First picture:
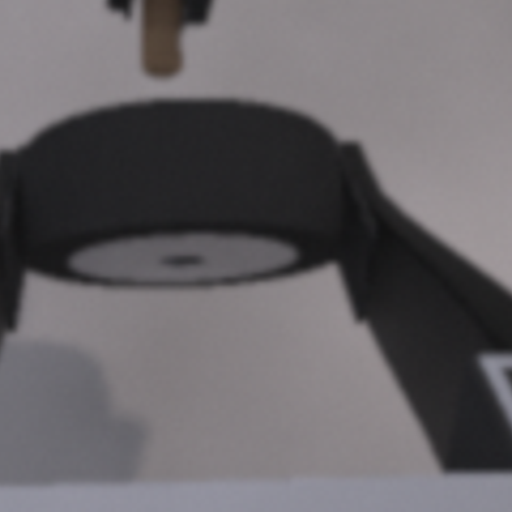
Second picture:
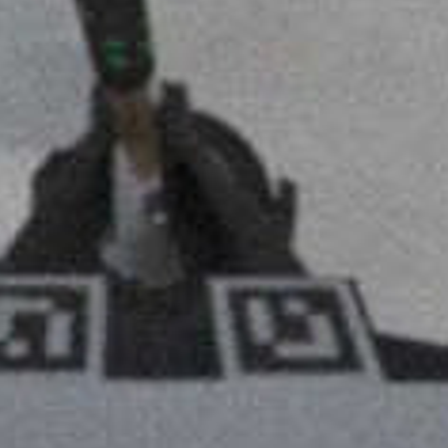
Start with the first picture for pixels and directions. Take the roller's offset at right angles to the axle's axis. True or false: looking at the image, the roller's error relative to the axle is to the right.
True
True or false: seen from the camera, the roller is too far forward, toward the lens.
True
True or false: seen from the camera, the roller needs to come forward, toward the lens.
False
